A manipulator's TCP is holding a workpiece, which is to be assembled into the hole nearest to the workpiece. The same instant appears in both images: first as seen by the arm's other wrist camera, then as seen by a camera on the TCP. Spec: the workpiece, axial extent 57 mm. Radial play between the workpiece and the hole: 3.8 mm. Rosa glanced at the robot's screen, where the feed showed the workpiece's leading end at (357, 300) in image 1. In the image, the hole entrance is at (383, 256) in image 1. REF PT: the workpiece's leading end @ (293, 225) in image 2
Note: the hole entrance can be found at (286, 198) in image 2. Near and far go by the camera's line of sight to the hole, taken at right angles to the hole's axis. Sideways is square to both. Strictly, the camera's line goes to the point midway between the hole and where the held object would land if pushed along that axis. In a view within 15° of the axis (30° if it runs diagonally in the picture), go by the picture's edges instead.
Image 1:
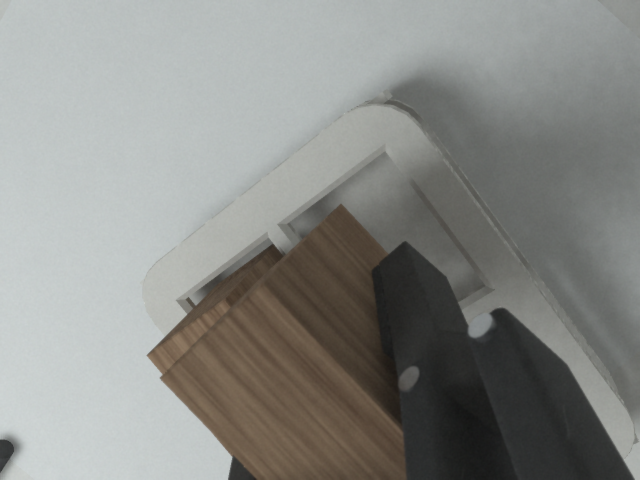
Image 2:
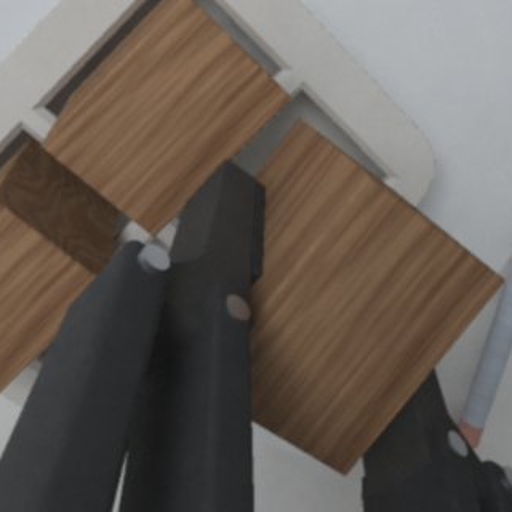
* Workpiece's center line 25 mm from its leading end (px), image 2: (315, 262)

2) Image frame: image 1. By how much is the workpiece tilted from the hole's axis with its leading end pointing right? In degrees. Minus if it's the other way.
4

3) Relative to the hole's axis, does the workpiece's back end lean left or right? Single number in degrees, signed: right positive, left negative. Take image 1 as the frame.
-4
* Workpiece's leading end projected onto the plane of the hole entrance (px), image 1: (370, 265)
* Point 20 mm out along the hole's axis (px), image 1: (376, 278)
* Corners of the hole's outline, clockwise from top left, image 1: (285, 225), (384, 152), (486, 288), (383, 350)

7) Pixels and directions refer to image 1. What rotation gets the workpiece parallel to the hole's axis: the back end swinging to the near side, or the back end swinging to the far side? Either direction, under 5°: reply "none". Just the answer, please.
none

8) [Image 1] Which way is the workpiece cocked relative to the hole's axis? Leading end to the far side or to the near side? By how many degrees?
Near side, 2°
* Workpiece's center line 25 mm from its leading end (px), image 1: (334, 342)
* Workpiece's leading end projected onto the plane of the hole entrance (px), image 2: (273, 187)

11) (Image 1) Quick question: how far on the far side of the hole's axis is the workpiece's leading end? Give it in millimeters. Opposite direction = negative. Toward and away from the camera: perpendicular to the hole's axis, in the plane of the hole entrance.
4.5

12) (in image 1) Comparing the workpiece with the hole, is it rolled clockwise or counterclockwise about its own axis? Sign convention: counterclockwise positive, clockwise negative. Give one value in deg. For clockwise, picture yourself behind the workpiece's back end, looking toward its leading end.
7

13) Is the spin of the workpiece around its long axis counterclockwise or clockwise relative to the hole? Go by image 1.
Counterclockwise

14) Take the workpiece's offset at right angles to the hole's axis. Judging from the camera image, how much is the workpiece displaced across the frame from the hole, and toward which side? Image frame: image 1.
3.0 mm toward the left

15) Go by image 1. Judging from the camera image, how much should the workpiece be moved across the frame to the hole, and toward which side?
3.0 mm toward the right
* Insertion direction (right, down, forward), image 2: [-0.19, -0.27, 0.94]
